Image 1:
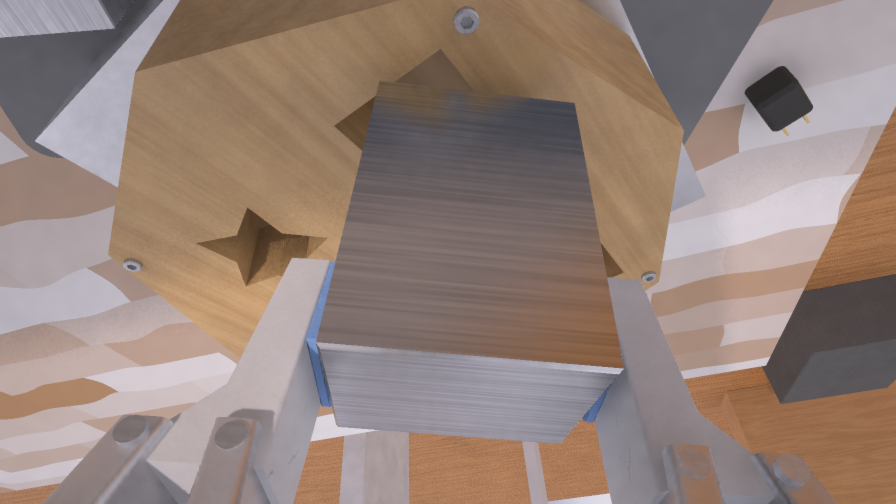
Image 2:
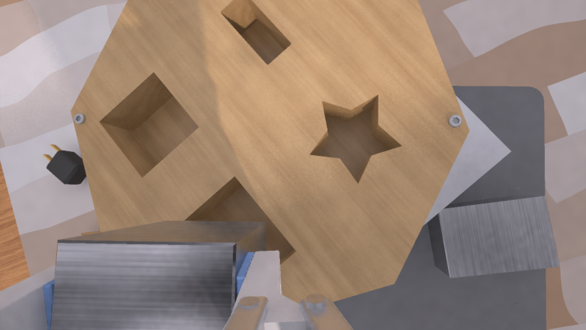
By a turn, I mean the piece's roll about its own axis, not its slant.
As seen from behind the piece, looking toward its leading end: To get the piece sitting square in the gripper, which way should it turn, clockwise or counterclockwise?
counterclockwise
